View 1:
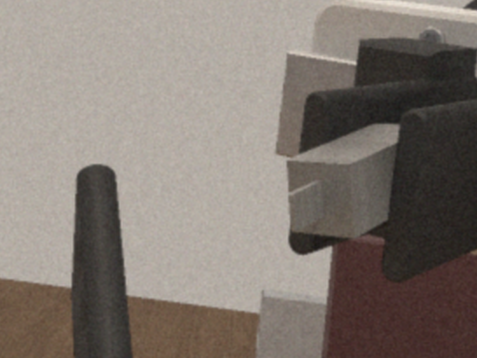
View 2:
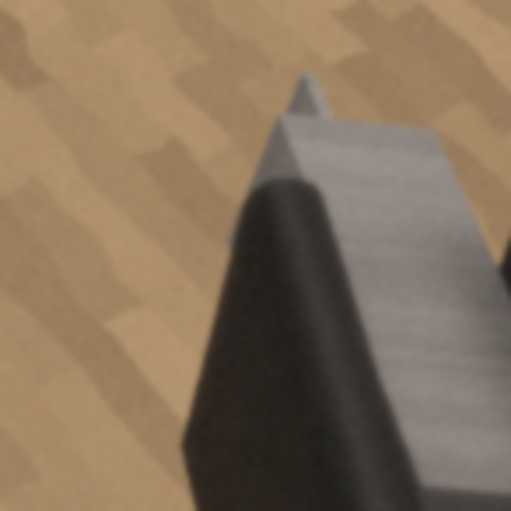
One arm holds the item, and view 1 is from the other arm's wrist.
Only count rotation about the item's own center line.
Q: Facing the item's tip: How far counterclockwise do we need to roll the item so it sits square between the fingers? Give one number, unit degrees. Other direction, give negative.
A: -9
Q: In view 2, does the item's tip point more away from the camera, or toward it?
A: Away
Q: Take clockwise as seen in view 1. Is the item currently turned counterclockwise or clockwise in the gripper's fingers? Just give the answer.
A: Counterclockwise
